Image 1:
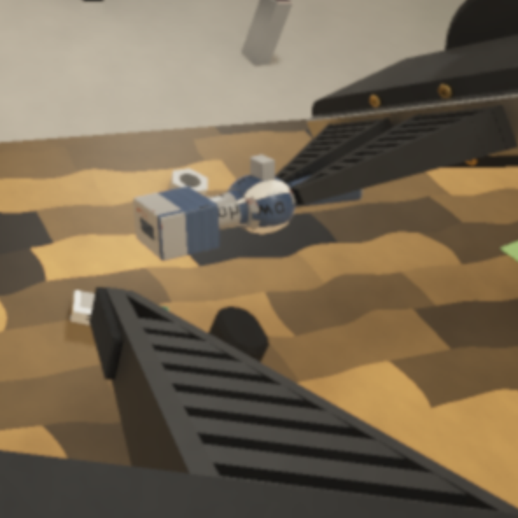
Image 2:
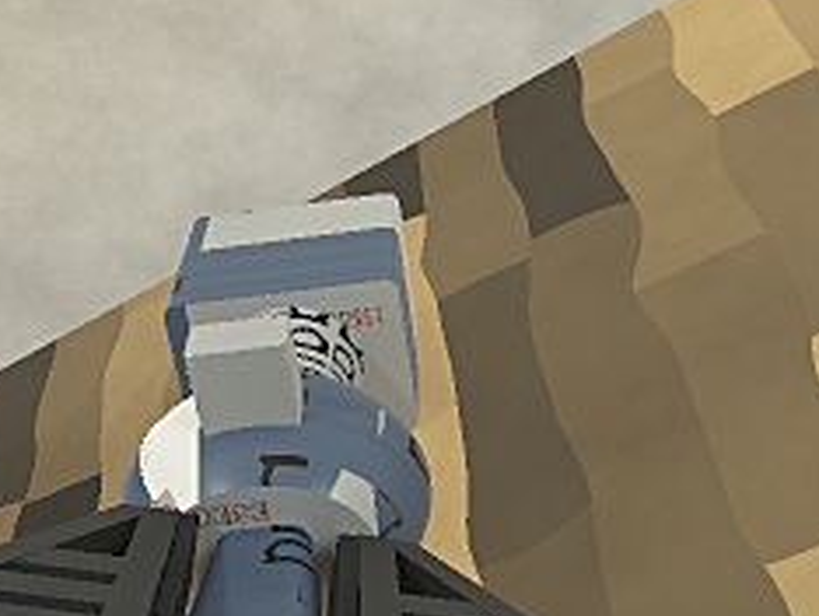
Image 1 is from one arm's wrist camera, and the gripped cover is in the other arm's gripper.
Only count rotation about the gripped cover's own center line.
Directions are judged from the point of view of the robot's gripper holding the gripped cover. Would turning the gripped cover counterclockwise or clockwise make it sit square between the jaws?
Clockwise
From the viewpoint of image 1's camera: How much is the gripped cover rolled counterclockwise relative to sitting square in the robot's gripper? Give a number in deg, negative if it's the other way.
-17
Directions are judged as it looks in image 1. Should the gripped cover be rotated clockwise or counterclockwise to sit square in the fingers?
Counterclockwise
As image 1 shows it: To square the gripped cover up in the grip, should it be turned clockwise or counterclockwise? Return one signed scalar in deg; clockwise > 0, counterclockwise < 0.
-17
